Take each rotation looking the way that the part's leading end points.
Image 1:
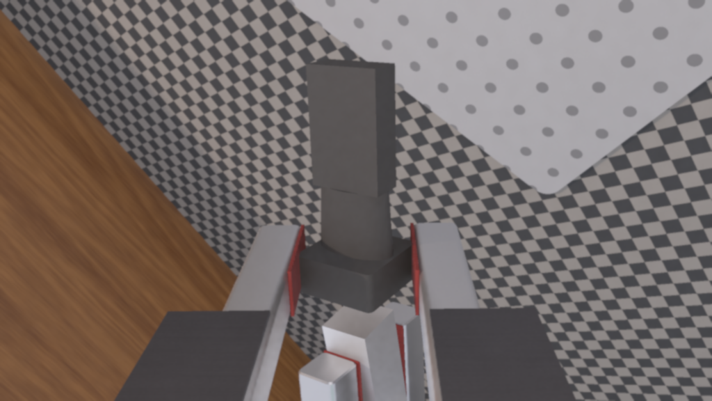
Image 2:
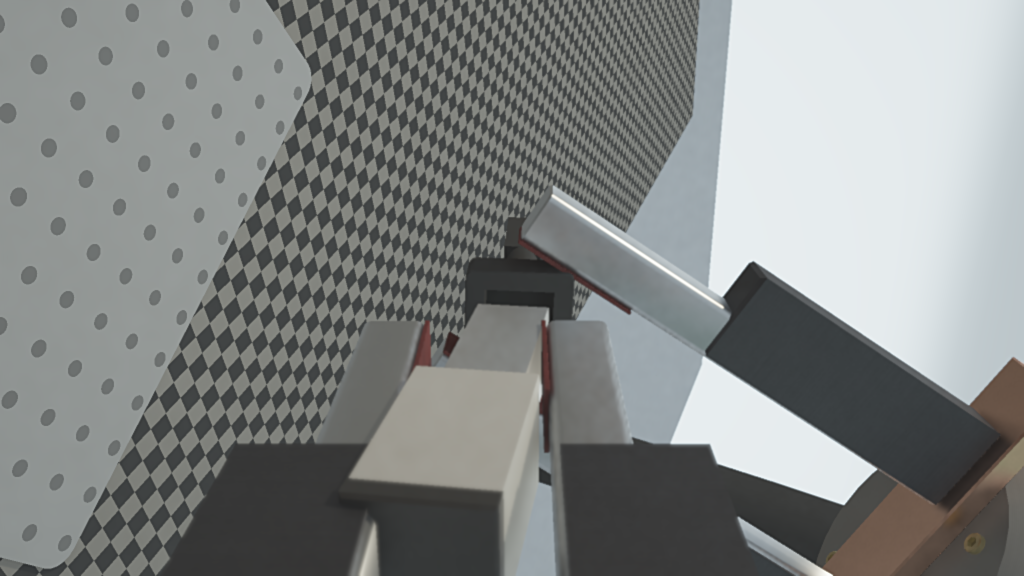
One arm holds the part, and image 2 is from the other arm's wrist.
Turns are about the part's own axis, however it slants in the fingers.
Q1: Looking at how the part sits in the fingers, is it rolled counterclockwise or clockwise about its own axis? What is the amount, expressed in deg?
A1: Clockwise, 31°
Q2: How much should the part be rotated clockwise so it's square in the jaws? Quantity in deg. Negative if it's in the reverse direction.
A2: -31
